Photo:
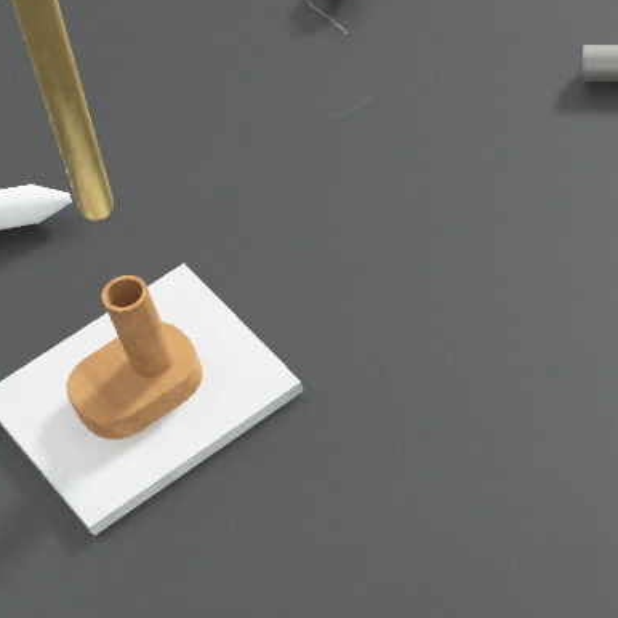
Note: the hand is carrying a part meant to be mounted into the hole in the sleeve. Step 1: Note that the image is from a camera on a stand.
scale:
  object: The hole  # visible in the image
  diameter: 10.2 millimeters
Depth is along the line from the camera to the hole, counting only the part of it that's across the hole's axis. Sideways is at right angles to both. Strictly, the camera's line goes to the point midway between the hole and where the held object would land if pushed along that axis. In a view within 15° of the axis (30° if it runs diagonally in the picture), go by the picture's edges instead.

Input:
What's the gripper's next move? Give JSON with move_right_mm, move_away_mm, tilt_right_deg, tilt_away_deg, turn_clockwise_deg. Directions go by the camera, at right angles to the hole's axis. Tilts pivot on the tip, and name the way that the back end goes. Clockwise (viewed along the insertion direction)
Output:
{"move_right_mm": -2.2, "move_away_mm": -3.1, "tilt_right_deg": -3, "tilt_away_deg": 17, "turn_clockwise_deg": 0}
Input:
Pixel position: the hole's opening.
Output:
(124, 293)
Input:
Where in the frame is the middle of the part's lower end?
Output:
(96, 204)
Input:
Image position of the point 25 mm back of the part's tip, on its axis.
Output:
(82, 159)
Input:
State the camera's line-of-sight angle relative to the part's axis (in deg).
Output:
27.8
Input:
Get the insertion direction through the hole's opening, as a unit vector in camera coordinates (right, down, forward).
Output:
[0.07, 0.58, 0.81]
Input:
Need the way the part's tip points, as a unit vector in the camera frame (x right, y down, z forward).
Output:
[-0.11, 0.35, 0.93]
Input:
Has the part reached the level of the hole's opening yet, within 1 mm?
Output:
no
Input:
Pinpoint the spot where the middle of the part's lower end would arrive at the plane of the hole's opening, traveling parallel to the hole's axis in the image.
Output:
(128, 282)
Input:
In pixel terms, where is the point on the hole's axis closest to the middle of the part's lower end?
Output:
(91, 215)
